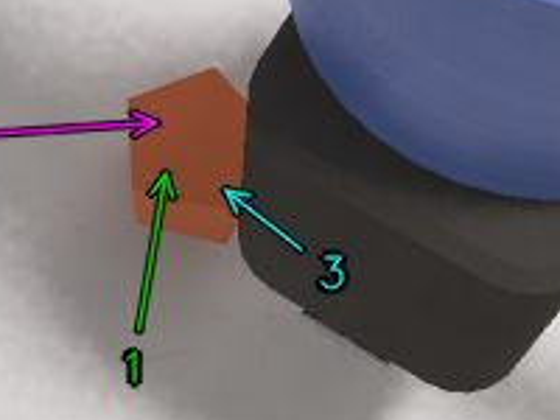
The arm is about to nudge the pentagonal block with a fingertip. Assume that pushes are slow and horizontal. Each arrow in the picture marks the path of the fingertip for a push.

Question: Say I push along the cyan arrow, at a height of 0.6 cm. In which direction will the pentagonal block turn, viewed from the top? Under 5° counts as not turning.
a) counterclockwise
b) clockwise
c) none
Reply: c
